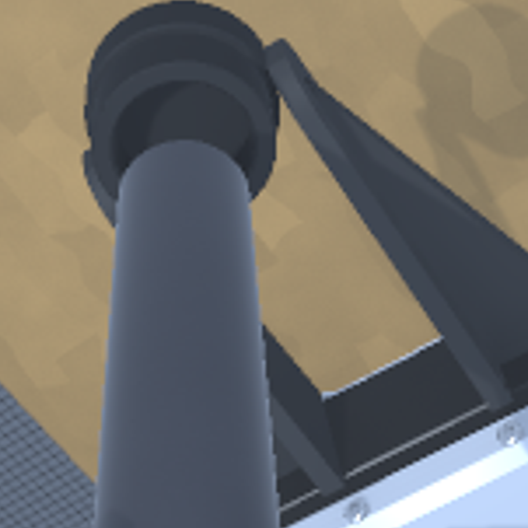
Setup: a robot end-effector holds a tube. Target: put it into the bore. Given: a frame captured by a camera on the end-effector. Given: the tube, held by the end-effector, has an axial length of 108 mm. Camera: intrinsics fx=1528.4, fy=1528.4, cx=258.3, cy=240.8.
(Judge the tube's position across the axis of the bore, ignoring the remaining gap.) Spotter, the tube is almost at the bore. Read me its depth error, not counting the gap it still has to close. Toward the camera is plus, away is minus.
+1.7 mm
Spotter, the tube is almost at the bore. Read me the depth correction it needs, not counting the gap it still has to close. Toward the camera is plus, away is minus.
-1.7 mm
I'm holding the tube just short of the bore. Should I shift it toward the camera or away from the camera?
I should shift it away from the camera.
